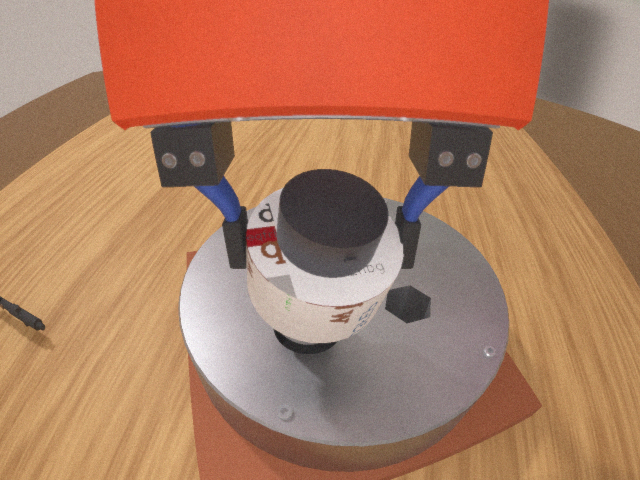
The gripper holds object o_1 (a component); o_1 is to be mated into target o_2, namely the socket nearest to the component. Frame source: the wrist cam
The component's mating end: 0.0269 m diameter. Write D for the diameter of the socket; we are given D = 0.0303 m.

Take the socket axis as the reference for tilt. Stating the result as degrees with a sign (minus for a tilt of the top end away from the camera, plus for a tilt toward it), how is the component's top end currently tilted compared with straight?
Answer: +11.5°
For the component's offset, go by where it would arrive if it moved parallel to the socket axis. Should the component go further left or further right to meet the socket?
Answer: right
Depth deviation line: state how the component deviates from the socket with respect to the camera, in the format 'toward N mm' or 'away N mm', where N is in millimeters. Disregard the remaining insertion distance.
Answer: toward 2.4 mm
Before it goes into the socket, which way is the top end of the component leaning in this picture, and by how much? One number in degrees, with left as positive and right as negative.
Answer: -6.6°
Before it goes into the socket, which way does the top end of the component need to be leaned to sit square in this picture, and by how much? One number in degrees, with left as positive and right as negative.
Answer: 6.6°
